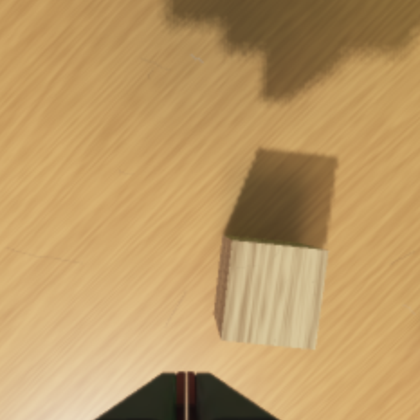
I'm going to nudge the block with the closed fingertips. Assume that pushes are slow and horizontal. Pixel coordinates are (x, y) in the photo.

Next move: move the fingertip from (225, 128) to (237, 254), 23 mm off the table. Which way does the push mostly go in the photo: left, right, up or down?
down

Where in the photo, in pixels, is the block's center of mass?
(264, 286)

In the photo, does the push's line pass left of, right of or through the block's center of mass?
Left of it

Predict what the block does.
It slides, and turns counterclockwise by about 20° (seen from above).
